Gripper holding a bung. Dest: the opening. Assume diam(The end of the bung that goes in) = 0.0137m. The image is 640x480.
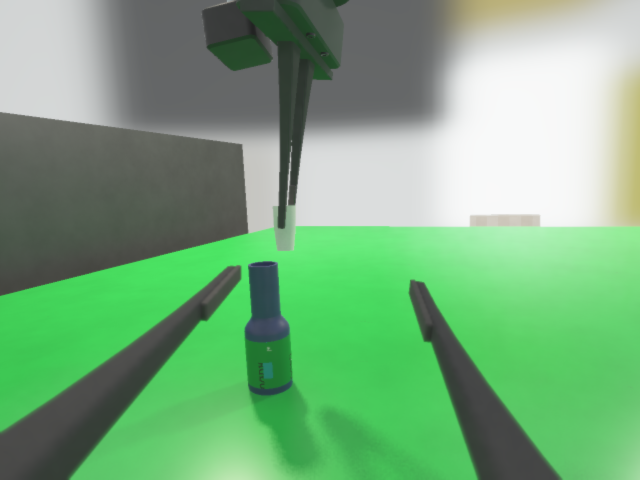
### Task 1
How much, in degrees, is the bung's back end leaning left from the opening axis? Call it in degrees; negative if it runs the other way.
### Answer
-2
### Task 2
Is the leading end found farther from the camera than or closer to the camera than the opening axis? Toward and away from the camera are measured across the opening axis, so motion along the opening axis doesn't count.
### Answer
Farther
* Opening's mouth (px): [263, 264]
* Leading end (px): [285, 250]
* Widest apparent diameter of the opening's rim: 25 px
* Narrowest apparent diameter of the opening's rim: 5 px
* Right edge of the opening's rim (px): [275, 263]
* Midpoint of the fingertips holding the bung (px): [285, 226]
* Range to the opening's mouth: 22.7 cm
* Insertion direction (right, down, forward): [0.04, 0.99, 0.14]
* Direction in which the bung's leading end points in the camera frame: [0.02, 1.00, 0.06]
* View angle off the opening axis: 79°
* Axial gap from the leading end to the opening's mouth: 2.4 mm
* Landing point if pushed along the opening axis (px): [285, 253]
